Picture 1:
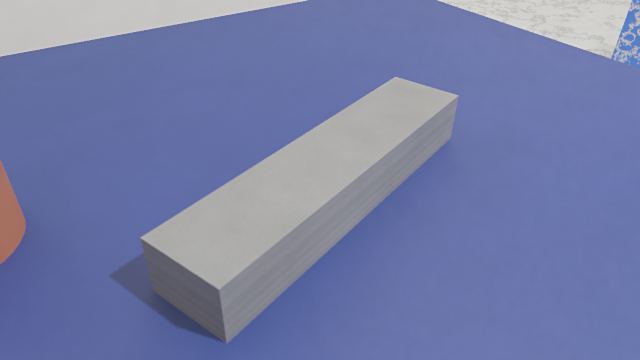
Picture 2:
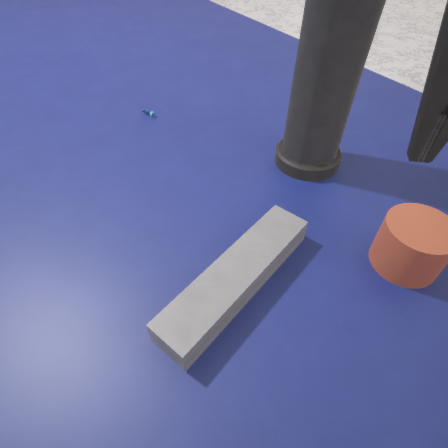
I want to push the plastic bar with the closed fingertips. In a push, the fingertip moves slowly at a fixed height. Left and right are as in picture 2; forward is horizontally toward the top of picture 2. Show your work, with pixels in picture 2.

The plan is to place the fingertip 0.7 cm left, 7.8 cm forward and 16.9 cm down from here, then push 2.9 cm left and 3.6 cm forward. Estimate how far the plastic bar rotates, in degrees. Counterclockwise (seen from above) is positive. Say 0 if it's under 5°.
Center of mass: [237, 275]
Path: [307, 254] to [274, 228]
Looking along the push, its line passes 6.8 cm right of the center of mass.
Pushing on the right turns it counterclockwise.
Answer: 16
